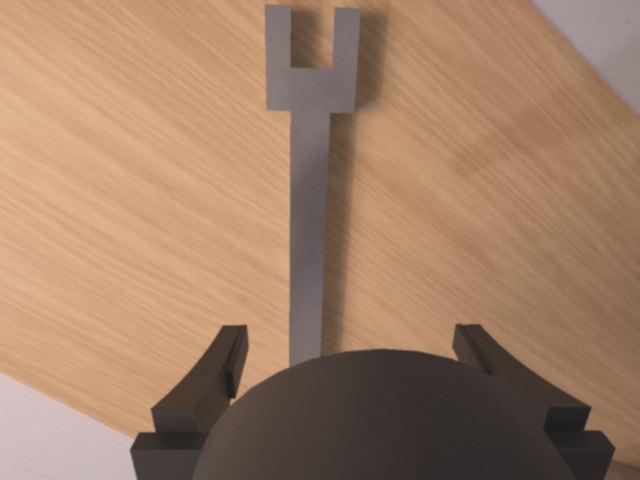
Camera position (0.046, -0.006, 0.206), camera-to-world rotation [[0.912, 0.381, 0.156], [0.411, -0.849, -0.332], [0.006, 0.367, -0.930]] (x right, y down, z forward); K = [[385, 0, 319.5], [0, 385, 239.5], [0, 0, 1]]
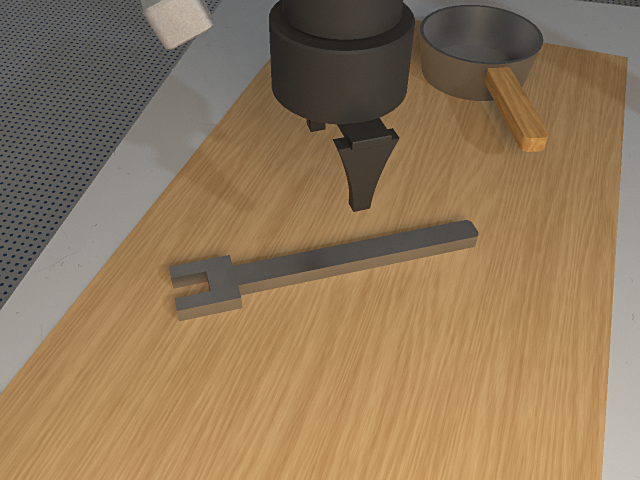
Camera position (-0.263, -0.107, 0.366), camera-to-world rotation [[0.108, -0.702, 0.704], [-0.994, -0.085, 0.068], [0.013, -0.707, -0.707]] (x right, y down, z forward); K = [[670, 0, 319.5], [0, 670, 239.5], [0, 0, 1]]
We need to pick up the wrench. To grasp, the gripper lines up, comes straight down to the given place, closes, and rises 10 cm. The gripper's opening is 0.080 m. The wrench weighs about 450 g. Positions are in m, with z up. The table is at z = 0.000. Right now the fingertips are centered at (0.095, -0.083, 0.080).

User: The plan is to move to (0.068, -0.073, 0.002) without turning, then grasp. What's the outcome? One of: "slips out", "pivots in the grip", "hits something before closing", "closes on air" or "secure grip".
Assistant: secure grip

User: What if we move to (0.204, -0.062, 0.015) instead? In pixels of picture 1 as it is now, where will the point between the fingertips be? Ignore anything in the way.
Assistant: (527, 304)

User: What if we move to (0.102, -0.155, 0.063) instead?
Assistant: (296, 430)

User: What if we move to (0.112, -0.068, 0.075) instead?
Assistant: (403, 314)

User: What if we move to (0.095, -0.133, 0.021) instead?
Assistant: (304, 340)

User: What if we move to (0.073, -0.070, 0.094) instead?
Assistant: (310, 309)

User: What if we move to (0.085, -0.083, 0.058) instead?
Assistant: (326, 296)

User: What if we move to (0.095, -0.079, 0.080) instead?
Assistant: (355, 327)
